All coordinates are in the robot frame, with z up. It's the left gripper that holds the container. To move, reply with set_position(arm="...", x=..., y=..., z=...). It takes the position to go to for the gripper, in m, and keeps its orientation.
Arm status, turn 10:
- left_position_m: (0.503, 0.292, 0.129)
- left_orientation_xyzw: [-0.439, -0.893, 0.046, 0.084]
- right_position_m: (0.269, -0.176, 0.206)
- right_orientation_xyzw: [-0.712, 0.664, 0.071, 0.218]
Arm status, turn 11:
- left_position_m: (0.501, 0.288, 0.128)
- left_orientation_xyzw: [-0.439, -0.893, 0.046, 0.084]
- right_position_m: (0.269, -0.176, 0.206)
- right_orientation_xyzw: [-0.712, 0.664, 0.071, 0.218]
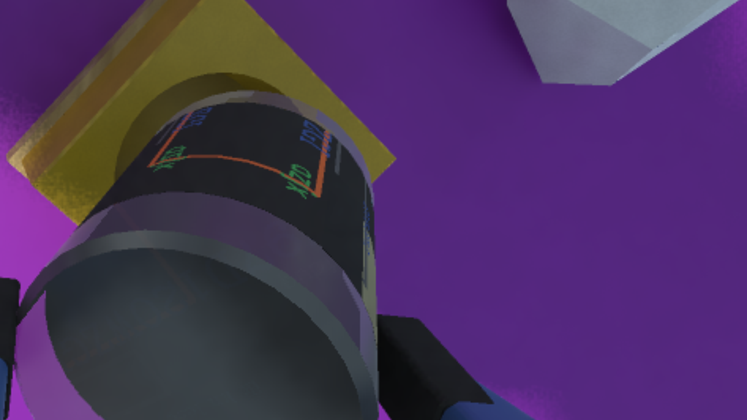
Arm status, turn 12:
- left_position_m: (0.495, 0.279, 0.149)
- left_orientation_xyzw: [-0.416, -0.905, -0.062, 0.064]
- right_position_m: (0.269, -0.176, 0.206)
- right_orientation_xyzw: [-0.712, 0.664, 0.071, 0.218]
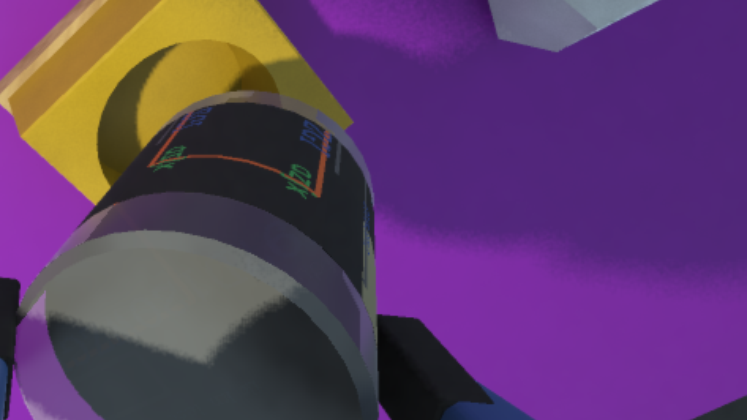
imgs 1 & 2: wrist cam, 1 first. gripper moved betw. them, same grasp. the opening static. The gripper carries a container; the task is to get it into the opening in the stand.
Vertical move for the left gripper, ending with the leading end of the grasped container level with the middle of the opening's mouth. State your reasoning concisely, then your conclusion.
Now at (0.495, 0.279, 0.149)
Move by (0.000, 0.000, -0.046)
x: 0.495 + 0.000 = 0.495
y: 0.279 + 0.000 = 0.279
z: 0.149 - 0.046 = 0.103
=> set_position(arm="left", x=0.495, y=0.279, z=0.103)
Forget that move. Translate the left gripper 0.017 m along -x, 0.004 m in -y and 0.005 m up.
set_position(arm="left", x=0.478, y=0.275, z=0.154)
